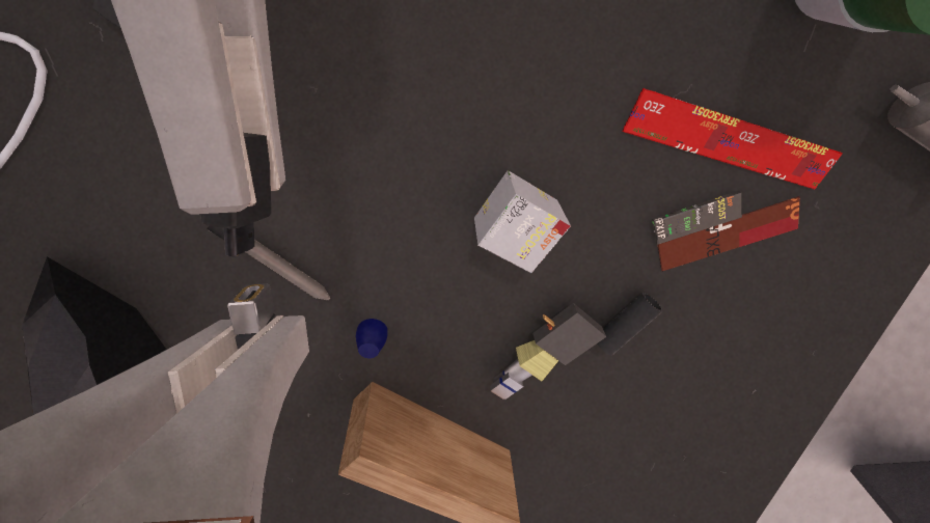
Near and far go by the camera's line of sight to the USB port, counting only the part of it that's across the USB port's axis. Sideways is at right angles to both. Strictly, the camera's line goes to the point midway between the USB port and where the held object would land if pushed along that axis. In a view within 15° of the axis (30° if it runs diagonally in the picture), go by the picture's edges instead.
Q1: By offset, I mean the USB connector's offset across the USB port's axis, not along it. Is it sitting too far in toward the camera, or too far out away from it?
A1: Too far in toward the camera
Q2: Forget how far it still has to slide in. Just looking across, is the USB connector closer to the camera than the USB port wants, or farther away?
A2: closer
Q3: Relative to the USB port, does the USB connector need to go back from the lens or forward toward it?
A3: Back from the lens, 10.0 mm.
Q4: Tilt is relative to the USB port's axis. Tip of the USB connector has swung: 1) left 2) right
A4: 1
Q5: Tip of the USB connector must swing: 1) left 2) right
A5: 2
